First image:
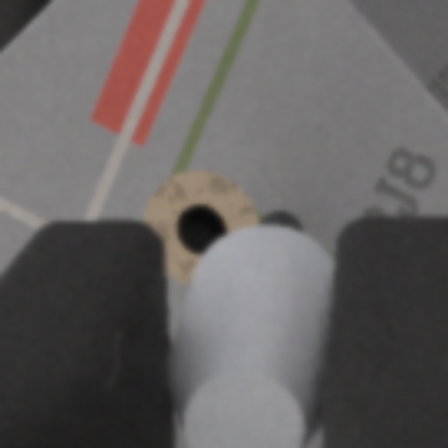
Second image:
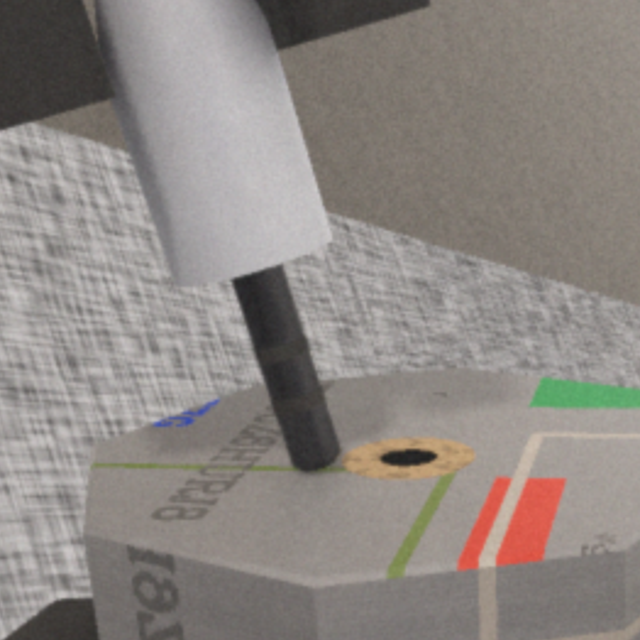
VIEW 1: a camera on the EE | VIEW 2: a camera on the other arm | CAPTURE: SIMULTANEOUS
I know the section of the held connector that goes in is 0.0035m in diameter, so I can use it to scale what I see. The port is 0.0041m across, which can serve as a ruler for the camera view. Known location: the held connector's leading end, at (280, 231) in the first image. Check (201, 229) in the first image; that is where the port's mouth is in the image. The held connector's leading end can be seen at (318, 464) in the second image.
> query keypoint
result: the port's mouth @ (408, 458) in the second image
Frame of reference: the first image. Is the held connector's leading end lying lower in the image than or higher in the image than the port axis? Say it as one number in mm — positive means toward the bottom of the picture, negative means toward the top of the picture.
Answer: -1
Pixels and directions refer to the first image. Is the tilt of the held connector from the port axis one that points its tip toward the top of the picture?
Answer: yes
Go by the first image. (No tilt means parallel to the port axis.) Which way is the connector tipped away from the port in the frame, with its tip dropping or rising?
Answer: rising
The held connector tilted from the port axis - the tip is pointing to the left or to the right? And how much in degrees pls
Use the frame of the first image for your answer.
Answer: 12° left
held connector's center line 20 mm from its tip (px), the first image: (261, 333)
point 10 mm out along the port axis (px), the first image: (156, 267)
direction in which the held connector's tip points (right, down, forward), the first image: [0.07, -0.30, 0.95]
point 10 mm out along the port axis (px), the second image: (400, 312)
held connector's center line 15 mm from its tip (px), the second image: (248, 245)
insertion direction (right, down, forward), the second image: [0.04, 0.92, 0.39]
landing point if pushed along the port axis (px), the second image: (319, 470)
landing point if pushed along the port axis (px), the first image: (282, 229)
